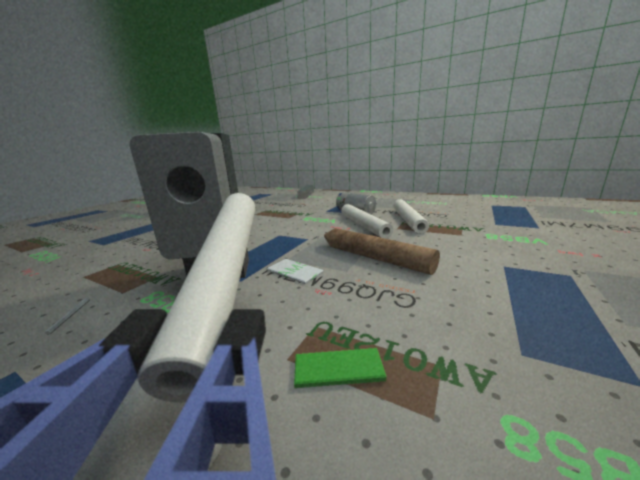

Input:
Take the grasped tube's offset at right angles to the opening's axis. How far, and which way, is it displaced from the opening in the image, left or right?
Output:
29.0 mm right

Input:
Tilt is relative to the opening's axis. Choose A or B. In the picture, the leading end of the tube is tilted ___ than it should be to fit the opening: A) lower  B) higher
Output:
B

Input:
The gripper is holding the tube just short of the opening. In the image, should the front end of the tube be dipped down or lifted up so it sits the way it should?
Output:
down

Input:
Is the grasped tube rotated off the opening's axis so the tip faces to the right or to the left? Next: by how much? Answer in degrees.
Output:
Right, 2.6°

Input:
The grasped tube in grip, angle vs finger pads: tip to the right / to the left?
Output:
Left

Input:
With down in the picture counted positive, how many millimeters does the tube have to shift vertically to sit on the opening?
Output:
-10.7 mm

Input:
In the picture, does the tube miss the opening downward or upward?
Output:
It misses downward in the picture.
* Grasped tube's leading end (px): (240, 207)
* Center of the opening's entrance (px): (185, 185)
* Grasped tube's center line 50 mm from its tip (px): (221, 260)
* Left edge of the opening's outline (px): (166, 185)
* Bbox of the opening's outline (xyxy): [166, 166, 204, 202]
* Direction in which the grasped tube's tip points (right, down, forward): [-0.12, -0.50, 0.86]
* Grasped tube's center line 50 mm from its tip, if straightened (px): (224, 237)
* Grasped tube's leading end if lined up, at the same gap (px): (178, 188)
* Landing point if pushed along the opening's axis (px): (242, 202)
